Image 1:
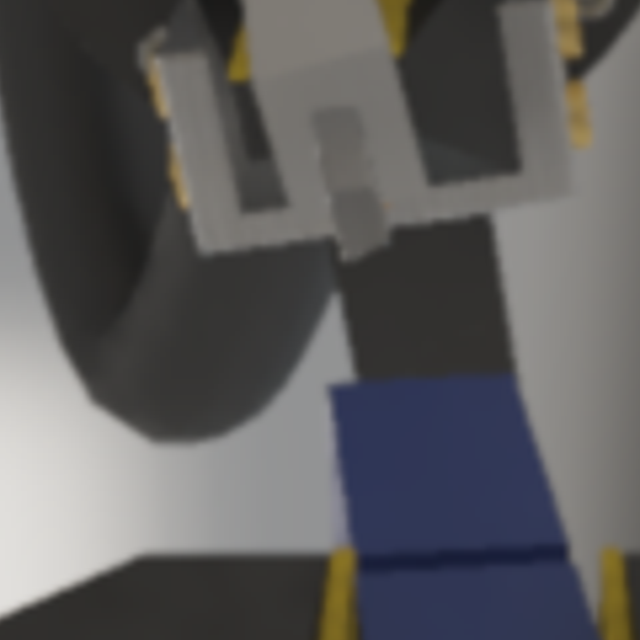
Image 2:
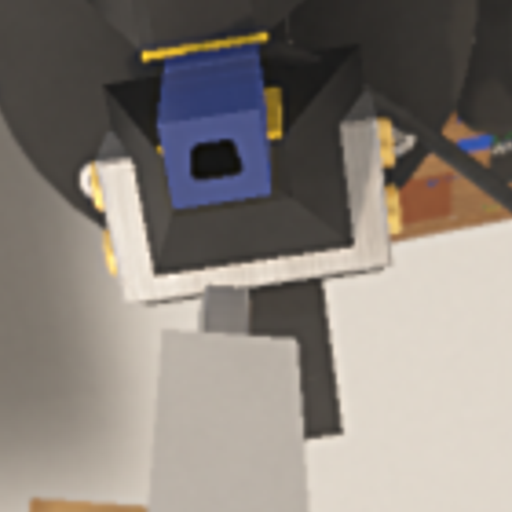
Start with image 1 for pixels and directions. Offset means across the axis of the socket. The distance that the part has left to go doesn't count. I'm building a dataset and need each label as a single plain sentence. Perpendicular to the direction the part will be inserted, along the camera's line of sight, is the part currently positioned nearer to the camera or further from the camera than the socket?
It is positioned nearer to the camera.
